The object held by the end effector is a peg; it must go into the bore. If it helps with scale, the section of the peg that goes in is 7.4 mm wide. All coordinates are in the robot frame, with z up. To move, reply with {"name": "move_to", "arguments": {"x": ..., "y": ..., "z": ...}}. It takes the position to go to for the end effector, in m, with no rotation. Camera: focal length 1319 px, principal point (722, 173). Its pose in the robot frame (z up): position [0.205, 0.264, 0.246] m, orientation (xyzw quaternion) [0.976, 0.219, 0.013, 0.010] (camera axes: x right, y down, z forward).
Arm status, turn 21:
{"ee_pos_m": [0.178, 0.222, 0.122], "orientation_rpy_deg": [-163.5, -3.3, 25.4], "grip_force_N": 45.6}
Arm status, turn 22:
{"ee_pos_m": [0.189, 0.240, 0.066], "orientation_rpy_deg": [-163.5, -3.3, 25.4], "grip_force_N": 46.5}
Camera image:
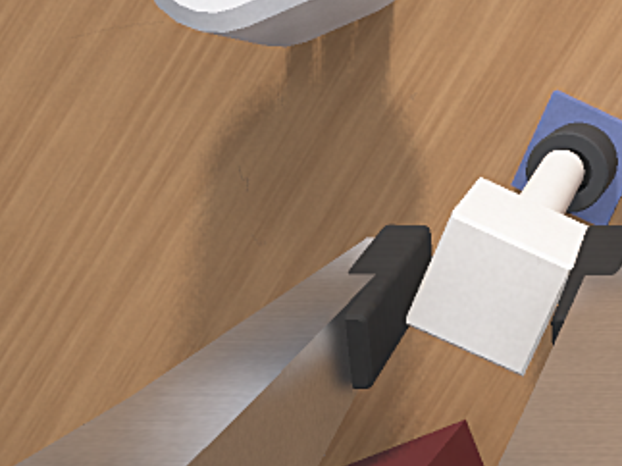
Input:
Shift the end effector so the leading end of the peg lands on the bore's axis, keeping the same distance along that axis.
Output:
{"name": "move_to", "arguments": {"x": 0.190, "y": 0.239, "z": 0.066}}
